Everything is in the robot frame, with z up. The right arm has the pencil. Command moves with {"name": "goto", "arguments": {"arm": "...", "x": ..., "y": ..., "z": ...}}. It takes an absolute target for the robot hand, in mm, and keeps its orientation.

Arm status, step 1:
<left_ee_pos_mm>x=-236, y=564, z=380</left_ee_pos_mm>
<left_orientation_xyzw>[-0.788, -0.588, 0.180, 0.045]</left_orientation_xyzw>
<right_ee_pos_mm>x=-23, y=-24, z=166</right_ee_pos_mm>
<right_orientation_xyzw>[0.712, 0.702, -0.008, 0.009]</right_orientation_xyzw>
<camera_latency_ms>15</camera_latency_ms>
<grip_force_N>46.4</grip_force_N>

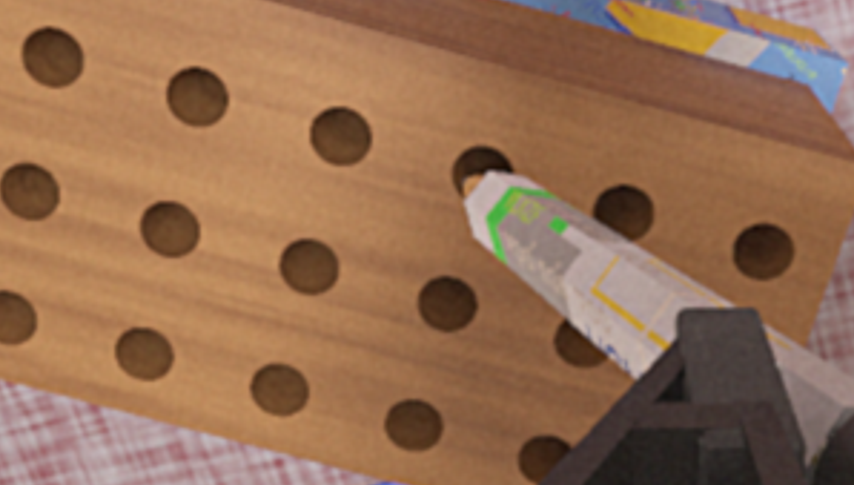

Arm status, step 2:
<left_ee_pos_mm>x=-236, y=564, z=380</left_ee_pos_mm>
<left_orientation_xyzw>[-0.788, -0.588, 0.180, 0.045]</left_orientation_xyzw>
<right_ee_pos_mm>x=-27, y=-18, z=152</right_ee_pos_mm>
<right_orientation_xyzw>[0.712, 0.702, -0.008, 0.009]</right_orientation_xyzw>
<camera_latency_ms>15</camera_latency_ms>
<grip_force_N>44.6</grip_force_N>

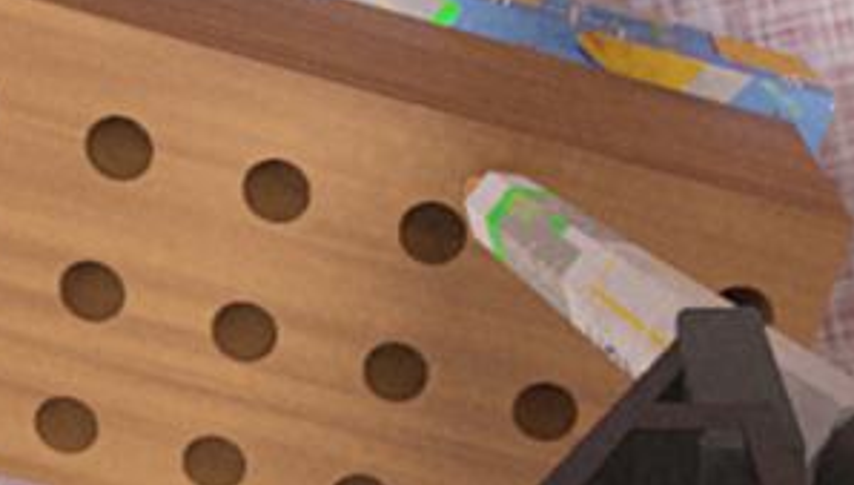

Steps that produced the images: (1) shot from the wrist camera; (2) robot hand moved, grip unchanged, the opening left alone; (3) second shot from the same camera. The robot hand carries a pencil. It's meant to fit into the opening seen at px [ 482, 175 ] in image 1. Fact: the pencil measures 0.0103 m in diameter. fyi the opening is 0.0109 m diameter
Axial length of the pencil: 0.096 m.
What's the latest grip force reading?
44.6 N
